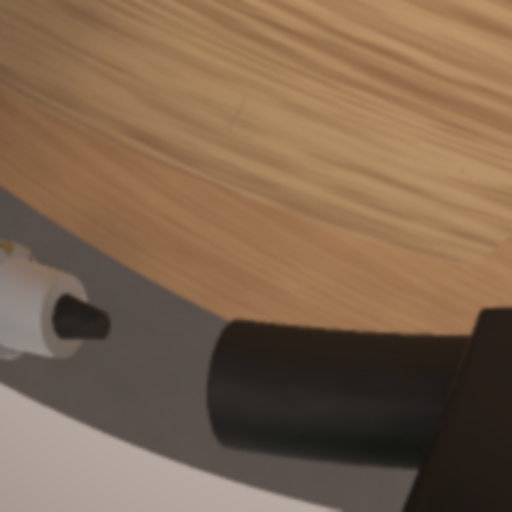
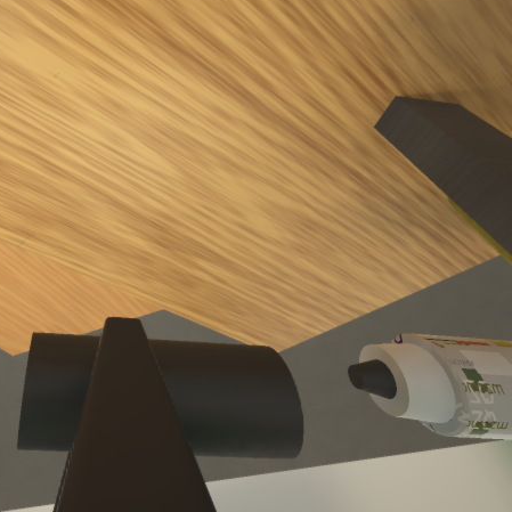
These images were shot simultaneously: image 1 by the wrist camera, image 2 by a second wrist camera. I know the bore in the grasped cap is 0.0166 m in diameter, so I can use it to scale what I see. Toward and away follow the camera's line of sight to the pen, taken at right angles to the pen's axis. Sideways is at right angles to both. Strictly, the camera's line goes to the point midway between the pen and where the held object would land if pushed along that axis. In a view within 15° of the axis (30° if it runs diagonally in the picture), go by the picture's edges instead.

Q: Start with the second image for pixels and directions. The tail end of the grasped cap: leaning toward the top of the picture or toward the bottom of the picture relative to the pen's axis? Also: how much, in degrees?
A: 0 degrees
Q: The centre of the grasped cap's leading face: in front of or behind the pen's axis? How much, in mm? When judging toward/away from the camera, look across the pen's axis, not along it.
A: 2 mm in front
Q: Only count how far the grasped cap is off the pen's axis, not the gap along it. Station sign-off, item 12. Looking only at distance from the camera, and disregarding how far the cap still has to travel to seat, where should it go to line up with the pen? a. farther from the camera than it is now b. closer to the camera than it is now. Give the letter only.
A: a
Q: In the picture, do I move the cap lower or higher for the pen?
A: Move it higher in the picture.
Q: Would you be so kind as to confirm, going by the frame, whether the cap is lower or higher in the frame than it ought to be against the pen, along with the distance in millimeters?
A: Lower, 5 mm
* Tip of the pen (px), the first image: (103, 325)
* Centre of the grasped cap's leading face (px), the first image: (232, 383)
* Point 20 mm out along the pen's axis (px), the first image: (220, 348)
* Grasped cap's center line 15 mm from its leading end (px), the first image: (335, 396)
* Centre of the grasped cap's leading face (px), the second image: (276, 398)
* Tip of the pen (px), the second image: (355, 376)
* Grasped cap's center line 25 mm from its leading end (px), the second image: (170, 393)
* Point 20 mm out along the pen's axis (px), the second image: (278, 372)
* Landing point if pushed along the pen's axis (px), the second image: (369, 403)
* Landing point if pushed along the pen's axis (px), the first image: (94, 355)
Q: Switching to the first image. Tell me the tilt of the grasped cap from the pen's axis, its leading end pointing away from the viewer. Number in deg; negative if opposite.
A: 1
